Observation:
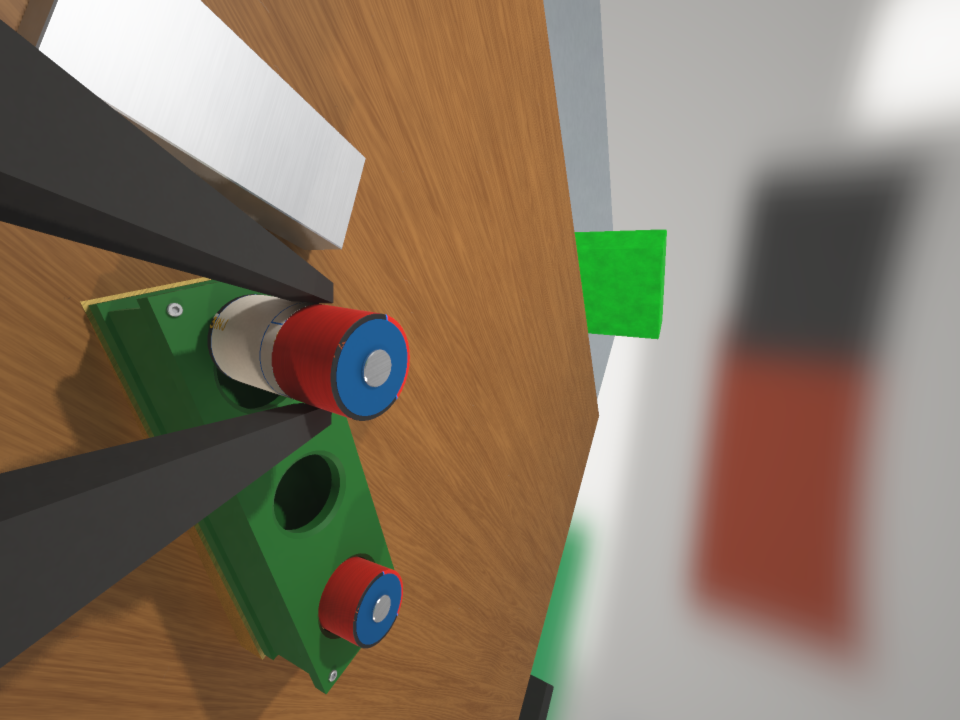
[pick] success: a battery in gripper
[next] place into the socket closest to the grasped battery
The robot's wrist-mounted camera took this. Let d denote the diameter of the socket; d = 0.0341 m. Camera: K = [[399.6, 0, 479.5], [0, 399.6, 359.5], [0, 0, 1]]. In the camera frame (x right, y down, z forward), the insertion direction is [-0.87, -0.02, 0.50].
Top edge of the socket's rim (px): (265, 324)

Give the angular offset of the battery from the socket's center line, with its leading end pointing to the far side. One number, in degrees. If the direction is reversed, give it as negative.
-2
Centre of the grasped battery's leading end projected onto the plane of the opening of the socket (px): (247, 338)
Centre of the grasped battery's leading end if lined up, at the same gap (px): (272, 367)
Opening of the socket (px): (265, 367)

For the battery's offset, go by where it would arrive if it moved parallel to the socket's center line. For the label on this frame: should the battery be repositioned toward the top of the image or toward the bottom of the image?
Bottom

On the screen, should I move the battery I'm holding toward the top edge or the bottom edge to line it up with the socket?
bottom

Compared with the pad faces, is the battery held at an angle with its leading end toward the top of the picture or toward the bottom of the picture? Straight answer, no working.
Up
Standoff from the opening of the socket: 4.6 mm

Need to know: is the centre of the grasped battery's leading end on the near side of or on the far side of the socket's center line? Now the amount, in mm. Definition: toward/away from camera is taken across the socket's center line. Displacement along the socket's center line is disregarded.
Near side, 7.3 mm

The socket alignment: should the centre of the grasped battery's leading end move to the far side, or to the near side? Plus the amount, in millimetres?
Far side, 7.3 mm
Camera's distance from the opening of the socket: 18.0 cm
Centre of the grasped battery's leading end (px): (254, 338)
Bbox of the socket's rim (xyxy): [219, 324, 303, 410]

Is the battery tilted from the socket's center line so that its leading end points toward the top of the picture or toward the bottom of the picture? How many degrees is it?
Up, 9°
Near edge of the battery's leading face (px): (206, 336)
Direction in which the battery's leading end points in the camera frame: [-0.87, -0.17, 0.47]
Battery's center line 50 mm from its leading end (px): (349, 361)
